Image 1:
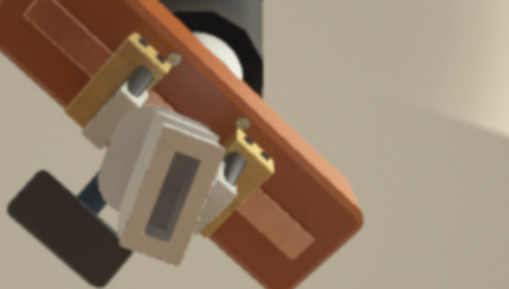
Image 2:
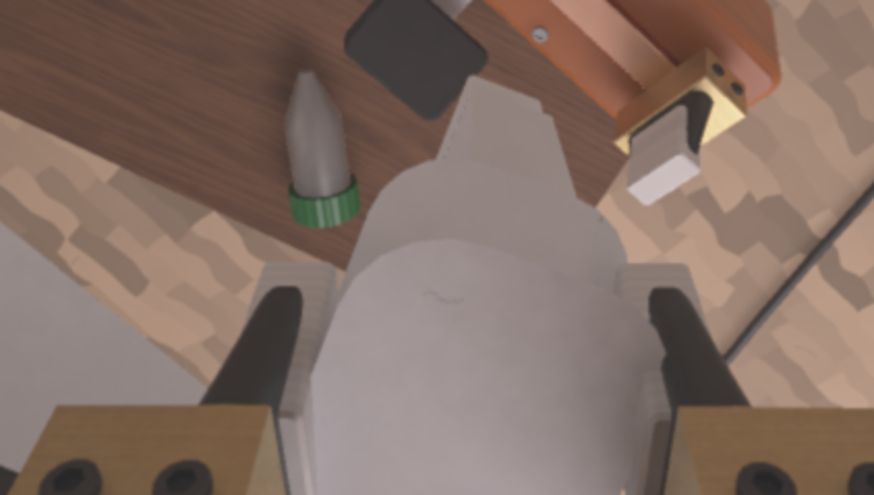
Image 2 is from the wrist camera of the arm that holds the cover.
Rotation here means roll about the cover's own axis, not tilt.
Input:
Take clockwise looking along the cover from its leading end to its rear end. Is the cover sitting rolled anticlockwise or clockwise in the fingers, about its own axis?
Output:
anticlockwise

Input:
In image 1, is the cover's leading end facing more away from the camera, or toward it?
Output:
toward

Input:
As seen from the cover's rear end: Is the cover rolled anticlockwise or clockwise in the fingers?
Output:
clockwise
